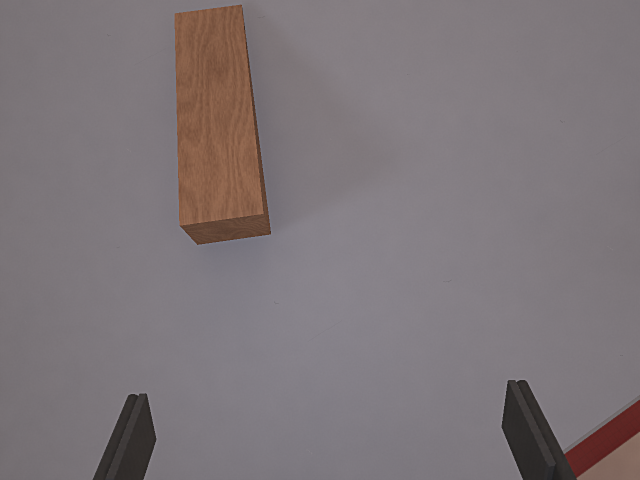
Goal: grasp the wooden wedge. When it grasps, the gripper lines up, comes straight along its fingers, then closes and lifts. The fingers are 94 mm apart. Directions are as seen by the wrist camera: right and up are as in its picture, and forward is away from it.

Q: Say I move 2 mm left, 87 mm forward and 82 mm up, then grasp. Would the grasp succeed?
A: No

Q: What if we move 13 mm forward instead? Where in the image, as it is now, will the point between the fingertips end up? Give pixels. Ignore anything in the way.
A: (327, 396)

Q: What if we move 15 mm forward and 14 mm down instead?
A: (327, 442)
